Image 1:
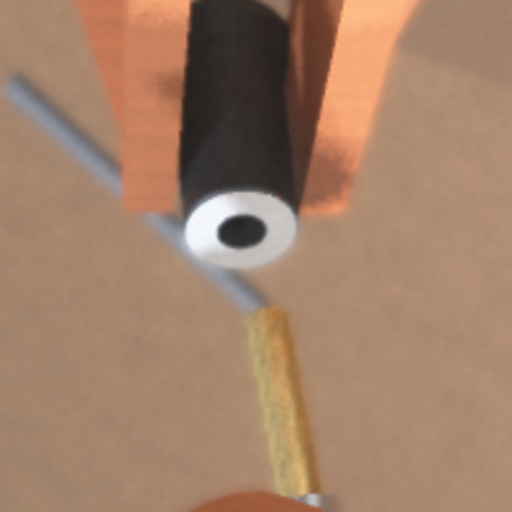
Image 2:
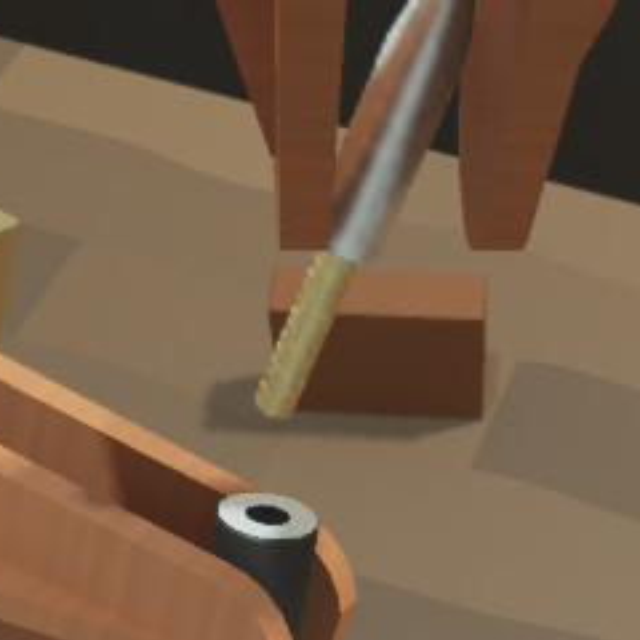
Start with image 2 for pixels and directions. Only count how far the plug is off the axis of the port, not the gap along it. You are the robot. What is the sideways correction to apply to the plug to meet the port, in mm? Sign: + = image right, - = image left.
+1.0 mm
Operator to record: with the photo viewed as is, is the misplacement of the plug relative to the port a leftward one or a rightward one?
Leftward
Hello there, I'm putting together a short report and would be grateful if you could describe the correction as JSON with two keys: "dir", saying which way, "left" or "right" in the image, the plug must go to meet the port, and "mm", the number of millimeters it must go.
{"dir": "right", "mm": 1.0}
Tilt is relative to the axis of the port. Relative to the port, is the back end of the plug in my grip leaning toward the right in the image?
Yes
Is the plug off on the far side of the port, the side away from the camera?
Yes
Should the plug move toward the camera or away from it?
toward
